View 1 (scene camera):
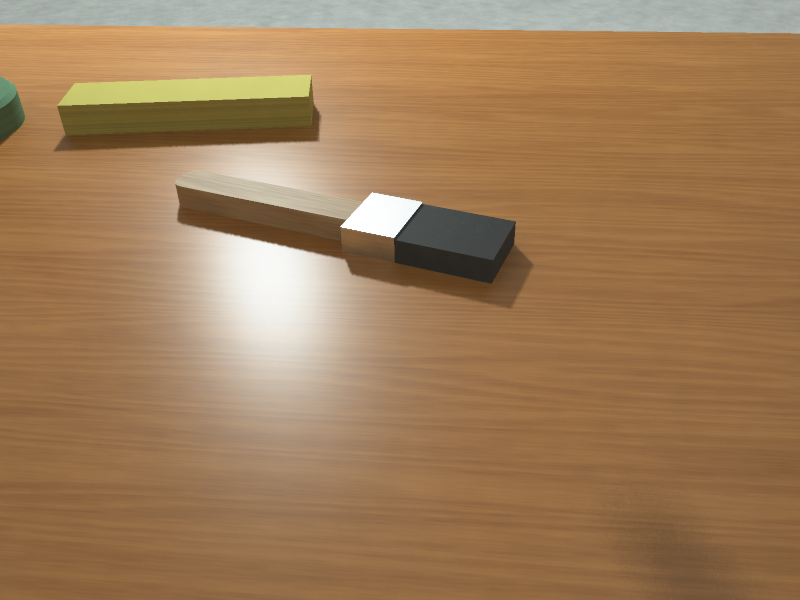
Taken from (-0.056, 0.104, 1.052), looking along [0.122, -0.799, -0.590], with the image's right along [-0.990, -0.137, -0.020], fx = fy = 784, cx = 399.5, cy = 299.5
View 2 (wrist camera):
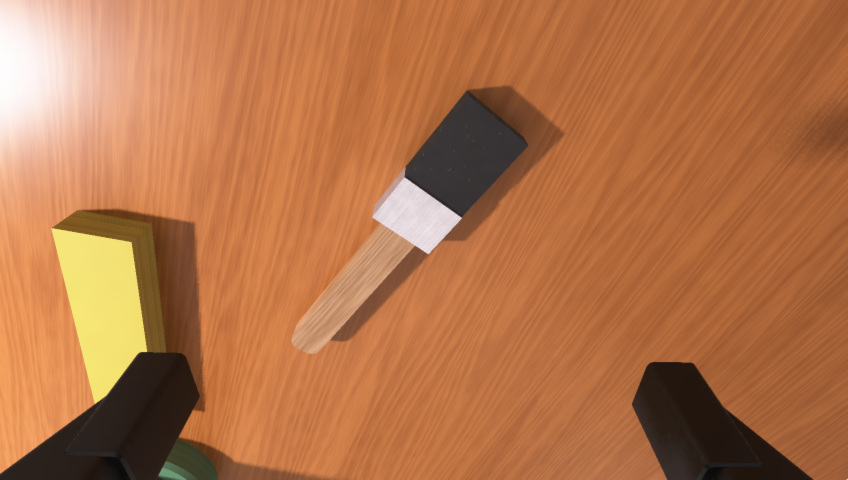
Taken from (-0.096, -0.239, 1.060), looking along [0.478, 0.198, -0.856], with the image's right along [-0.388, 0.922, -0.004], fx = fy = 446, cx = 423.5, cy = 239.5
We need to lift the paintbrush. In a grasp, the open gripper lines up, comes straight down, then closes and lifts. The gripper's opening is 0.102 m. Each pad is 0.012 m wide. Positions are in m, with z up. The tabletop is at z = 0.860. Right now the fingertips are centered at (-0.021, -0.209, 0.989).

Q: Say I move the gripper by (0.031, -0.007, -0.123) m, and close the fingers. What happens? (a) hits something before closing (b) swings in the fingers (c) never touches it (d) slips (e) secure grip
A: e

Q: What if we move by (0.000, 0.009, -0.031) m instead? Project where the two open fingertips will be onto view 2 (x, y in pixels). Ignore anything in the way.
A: (272, 301) and (619, 308)

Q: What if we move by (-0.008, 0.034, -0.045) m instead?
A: (369, 279) and (685, 286)

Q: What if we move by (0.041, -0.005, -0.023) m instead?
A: (192, 397) and (515, 403)

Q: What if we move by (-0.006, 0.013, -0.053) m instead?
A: (308, 248) and (615, 255)

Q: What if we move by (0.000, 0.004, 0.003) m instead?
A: (204, 391) and (657, 399)

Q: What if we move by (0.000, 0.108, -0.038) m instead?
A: (558, 375) and (847, 380)
